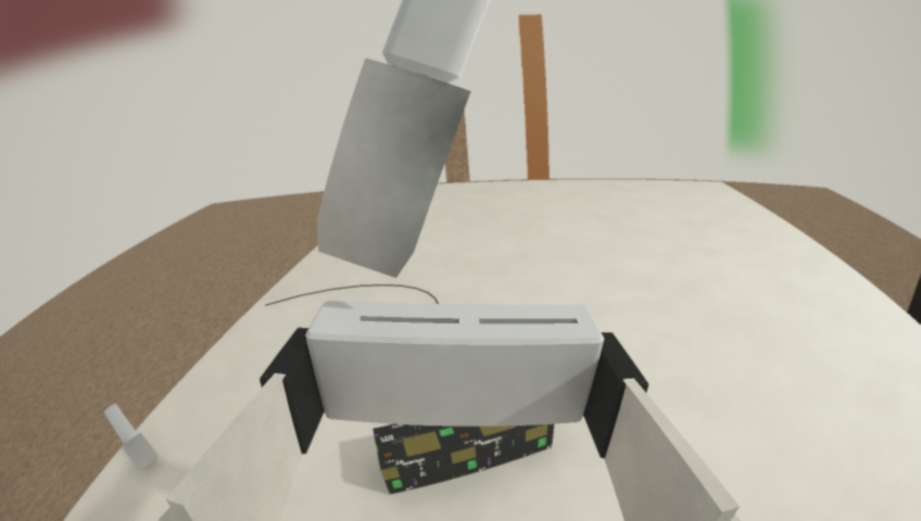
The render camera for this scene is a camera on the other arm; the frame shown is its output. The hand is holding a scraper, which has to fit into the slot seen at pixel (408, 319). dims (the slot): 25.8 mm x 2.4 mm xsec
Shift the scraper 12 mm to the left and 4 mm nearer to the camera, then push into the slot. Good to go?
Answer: No. That move goes the wrong way. Swing the scraper's tail end 19° to the left, pivoting on its tip. Shift the scraper 12 mm to the right and 4 mm nearer to the camera. Then guide it straight in.
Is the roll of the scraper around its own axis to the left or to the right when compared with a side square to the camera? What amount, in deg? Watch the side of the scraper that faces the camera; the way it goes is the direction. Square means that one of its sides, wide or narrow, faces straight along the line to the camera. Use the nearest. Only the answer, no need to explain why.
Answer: Left, 8°
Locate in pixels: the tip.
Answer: (357, 264)
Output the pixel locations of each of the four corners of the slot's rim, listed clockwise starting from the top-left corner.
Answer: (360, 315), (459, 318), (459, 323), (358, 320)
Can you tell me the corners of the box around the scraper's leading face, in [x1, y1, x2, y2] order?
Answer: [318, 250, 396, 278]
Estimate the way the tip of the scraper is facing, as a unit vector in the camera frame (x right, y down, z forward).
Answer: [-0.34, 0.89, 0.31]
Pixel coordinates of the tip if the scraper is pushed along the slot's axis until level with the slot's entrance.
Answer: (362, 314)
